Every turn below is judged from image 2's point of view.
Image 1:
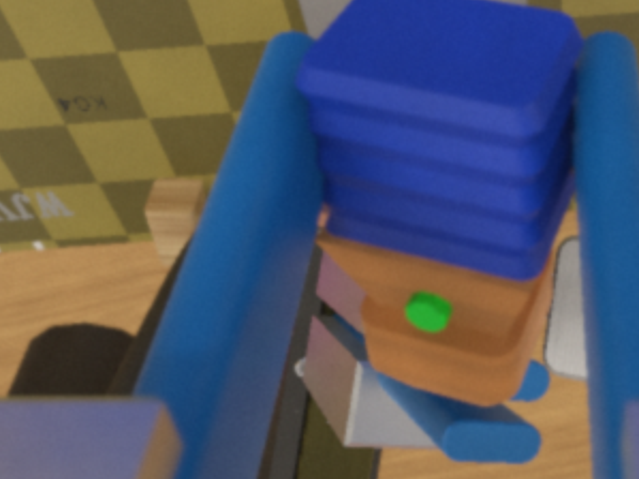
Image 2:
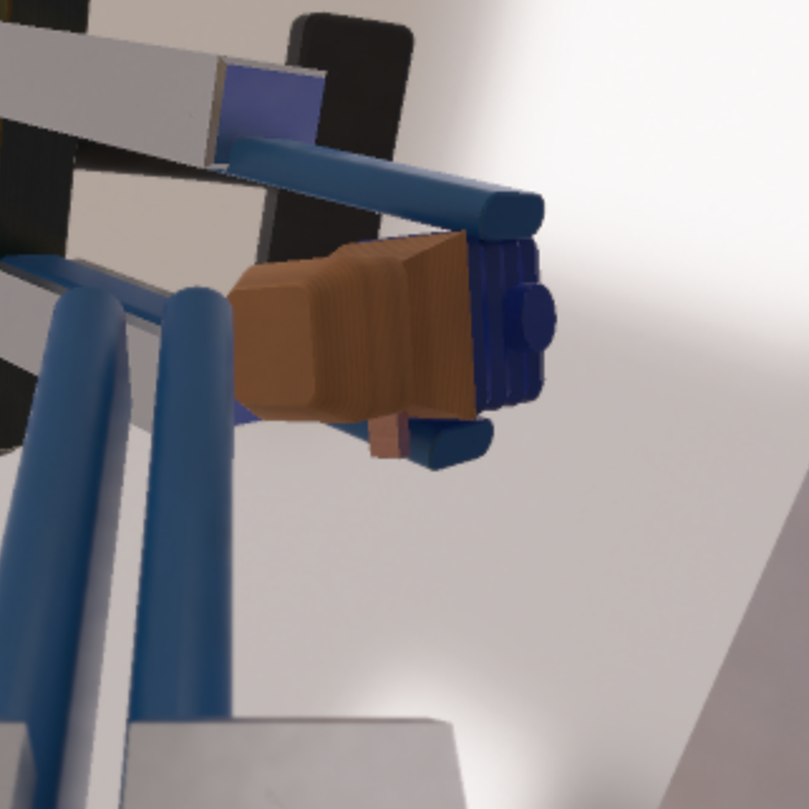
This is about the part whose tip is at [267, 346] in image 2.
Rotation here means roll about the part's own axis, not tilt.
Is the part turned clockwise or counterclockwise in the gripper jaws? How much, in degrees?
counterclockwise, 18°
